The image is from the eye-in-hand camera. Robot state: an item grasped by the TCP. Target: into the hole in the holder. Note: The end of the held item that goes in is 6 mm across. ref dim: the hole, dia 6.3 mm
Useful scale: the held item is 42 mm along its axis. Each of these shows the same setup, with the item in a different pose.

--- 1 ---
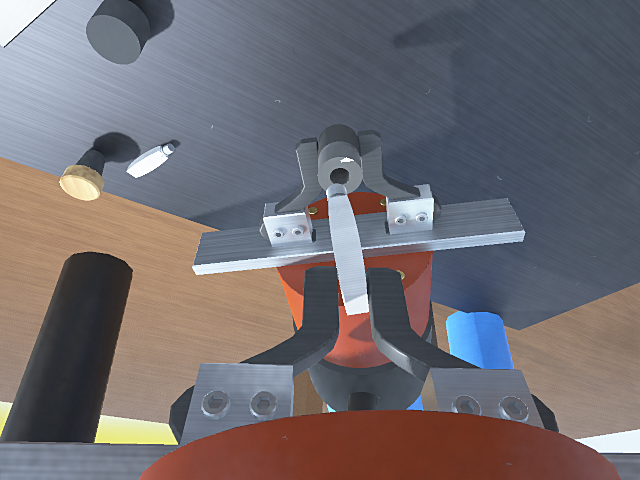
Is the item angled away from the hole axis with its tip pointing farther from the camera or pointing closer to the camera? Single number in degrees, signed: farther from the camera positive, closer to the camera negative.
-4.5
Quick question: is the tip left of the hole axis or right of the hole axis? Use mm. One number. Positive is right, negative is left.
-1
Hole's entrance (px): (340, 176)
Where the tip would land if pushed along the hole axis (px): (335, 176)
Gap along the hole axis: 8 mm

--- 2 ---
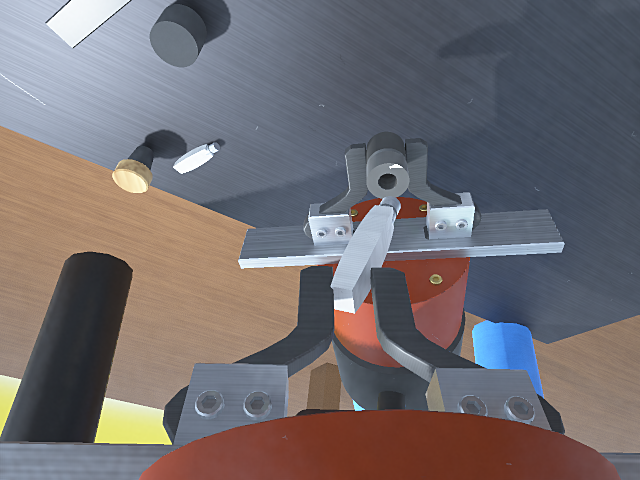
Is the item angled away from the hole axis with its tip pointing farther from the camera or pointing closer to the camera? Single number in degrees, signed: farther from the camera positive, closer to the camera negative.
+4.3
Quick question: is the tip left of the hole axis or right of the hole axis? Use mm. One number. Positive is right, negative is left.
+1
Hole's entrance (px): (387, 181)
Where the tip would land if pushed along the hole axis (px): (389, 177)
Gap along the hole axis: 15 mm

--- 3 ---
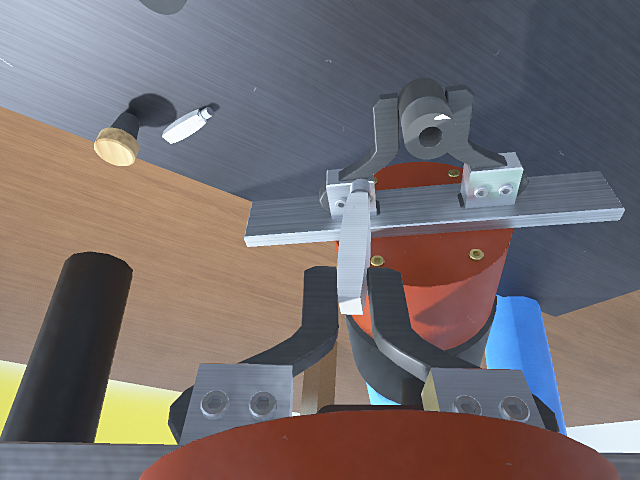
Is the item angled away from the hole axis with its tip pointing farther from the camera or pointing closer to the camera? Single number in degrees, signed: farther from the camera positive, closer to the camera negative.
-3.7
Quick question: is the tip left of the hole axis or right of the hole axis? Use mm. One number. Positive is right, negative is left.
-21
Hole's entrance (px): (430, 137)
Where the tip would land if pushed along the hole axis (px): (360, 182)
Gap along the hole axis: 2 mm

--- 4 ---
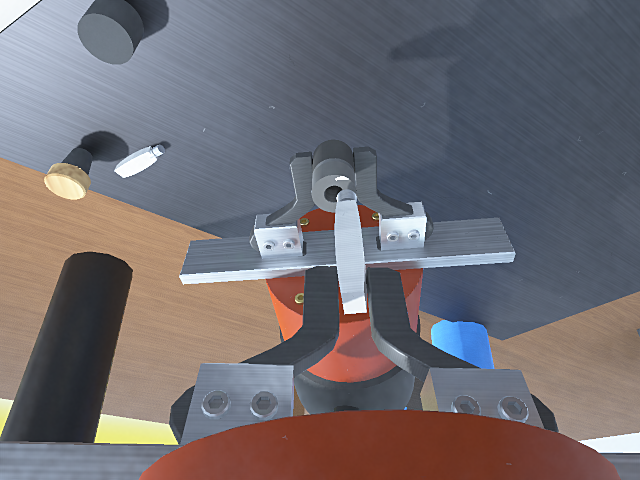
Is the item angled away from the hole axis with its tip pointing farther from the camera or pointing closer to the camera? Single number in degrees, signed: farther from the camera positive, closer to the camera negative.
0.0
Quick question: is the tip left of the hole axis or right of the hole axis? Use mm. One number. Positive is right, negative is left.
+4
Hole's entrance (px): (334, 194)
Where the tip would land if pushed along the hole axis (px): (346, 192)
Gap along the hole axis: 3 mm

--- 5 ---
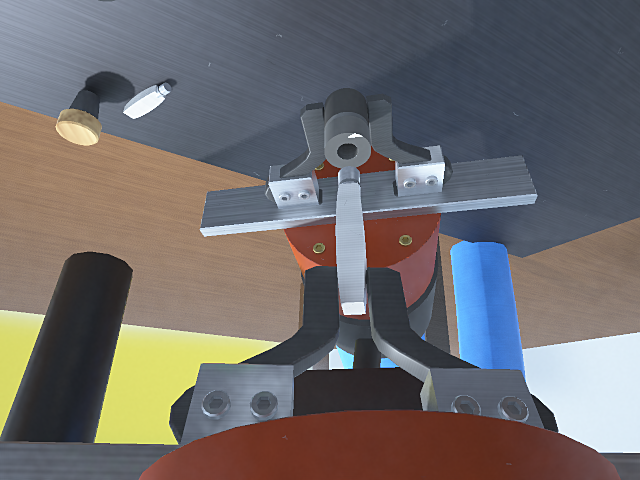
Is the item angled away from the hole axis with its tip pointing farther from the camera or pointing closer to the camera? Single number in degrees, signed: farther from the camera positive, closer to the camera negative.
-5.0
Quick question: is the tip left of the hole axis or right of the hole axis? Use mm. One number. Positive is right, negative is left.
0
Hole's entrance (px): (347, 151)
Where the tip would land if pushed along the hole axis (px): (348, 151)
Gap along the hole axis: 9 mm

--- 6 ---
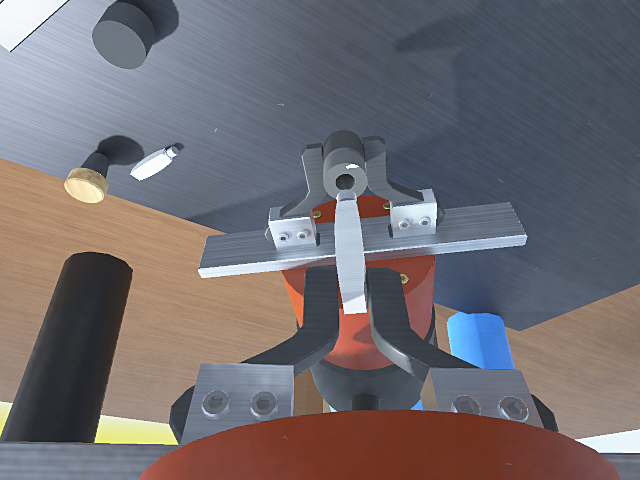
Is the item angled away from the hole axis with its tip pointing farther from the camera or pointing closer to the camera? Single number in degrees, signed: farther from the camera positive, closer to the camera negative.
0.0
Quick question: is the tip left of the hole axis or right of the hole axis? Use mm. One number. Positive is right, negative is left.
0
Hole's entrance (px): (345, 182)
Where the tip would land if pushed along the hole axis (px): (345, 182)
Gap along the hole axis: 8 mm

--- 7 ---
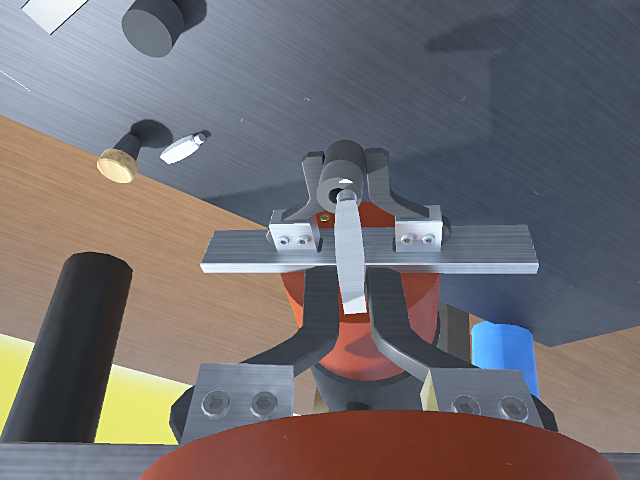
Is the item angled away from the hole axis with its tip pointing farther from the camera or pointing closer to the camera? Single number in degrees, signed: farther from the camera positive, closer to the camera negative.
+3.1
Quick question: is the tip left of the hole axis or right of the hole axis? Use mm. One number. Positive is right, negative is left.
+2
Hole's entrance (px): (338, 196)
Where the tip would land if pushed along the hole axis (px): (346, 195)
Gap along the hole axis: 1 mm

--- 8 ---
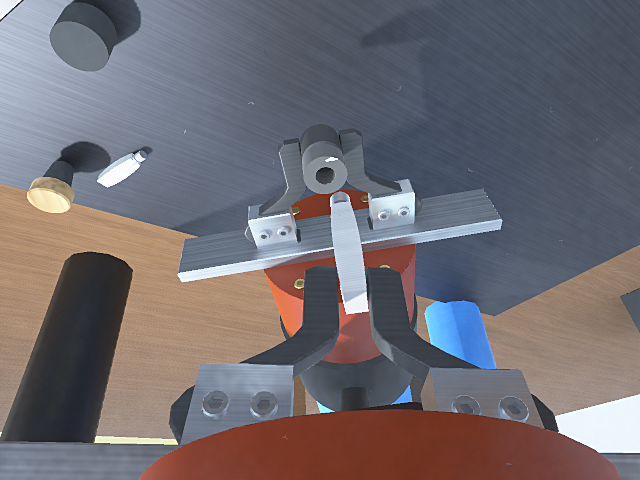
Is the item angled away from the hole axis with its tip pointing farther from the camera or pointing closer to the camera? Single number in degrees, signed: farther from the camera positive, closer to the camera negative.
+1.8
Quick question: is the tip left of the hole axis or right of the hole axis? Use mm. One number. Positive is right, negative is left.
+3
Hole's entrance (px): (325, 175)
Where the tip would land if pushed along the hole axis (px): (336, 181)
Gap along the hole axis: 10 mm
